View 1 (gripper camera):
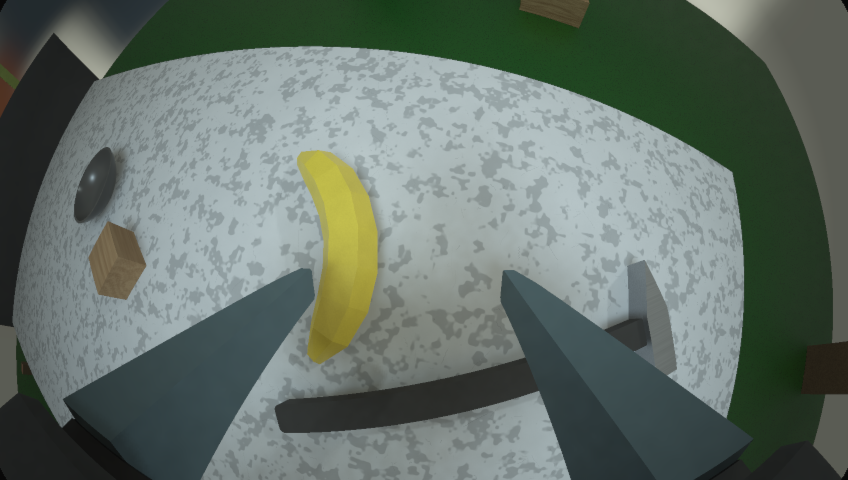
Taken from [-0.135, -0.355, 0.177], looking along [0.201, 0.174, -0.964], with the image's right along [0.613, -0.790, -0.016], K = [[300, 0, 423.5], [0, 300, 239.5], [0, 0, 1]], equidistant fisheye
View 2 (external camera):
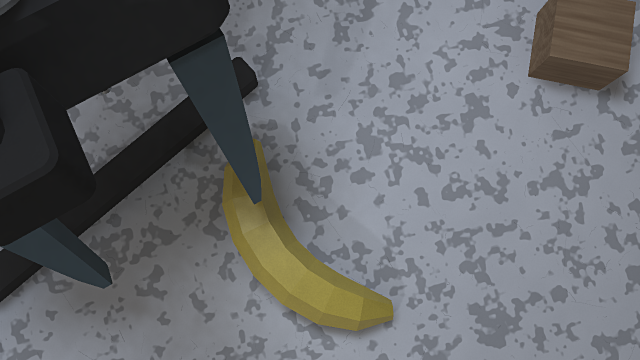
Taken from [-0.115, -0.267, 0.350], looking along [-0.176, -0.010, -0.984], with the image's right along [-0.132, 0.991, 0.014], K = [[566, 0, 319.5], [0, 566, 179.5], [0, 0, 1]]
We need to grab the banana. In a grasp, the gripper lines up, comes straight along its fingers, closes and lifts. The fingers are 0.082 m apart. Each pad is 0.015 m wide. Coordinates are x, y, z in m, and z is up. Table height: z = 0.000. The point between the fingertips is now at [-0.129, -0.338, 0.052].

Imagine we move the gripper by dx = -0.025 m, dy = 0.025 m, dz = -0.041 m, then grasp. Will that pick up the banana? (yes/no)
yes

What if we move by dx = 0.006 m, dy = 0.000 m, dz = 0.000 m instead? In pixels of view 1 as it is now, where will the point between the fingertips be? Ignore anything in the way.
[414, 273]

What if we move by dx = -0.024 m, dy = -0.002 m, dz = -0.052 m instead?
[389, 329]

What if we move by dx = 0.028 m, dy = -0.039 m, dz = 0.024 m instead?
[535, 278]

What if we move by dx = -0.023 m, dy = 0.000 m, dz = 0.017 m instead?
[363, 327]

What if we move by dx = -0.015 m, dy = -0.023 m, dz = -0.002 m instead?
[426, 345]

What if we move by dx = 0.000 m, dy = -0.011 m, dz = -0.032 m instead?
[427, 305]

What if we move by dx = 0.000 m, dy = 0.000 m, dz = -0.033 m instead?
[409, 292]
